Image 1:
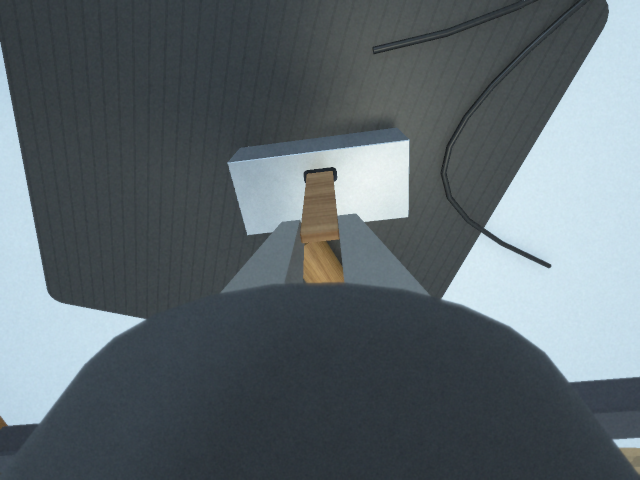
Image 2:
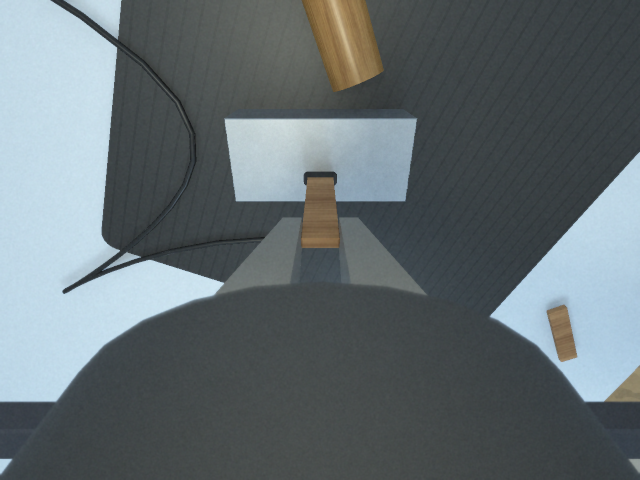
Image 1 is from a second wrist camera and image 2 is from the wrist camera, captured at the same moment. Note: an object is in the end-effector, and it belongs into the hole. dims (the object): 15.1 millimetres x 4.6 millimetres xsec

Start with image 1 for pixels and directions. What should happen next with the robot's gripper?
It's lined up and straight, so guide it straight in.
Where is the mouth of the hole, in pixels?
(320, 176)
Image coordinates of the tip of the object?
(320, 175)
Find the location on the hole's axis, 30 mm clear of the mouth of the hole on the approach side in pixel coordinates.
(320, 195)
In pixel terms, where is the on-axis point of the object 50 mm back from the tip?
(320, 212)
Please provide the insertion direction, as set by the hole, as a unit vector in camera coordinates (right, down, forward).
[0.00, -0.50, 0.87]
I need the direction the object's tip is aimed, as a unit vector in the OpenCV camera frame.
[0.00, -0.50, 0.87]
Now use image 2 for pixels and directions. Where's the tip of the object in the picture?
(320, 180)
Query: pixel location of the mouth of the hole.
(320, 178)
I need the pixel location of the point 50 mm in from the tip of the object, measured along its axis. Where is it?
(320, 219)
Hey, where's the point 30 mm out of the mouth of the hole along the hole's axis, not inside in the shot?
(320, 198)
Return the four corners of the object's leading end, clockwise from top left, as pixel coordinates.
(308, 178), (332, 178), (332, 183), (308, 183)
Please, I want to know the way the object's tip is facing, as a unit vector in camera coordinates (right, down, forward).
[0.00, -0.50, 0.87]
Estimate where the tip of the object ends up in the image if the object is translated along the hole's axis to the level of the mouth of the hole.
(320, 180)
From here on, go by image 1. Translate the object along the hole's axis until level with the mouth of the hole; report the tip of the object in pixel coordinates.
(320, 175)
